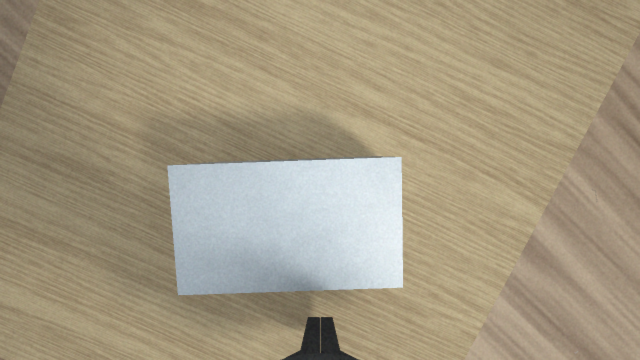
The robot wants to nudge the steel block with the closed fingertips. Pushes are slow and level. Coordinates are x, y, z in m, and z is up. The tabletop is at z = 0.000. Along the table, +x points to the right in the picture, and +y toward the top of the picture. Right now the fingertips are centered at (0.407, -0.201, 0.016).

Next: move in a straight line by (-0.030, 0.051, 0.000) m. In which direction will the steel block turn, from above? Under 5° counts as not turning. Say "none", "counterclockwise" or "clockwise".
clockwise
